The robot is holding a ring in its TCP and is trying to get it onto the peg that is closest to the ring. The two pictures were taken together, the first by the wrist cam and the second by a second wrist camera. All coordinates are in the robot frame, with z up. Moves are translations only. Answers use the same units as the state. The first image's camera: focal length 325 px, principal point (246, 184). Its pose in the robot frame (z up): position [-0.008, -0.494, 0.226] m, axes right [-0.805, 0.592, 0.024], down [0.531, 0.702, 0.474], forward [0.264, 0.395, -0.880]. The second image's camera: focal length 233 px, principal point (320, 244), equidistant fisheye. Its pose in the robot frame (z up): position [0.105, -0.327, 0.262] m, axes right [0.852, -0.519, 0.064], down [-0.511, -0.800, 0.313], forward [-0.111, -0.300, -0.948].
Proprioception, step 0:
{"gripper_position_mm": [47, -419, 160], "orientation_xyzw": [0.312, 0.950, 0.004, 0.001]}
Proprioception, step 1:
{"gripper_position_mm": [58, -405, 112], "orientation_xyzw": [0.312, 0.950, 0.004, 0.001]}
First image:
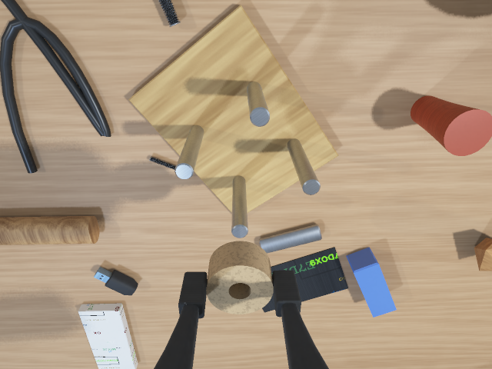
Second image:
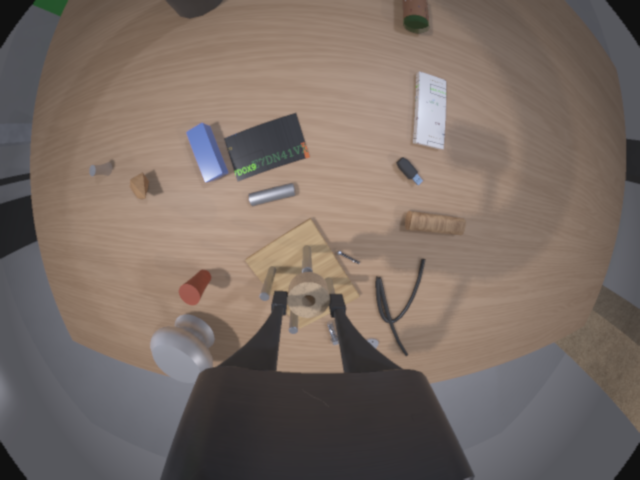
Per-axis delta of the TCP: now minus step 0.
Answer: [11, 14, -48]
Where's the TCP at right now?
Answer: [58, -405, 112]
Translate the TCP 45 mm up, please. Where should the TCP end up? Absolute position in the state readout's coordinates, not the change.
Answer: [58, -405, 157]
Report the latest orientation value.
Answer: [0.312, 0.950, 0.004, 0.001]
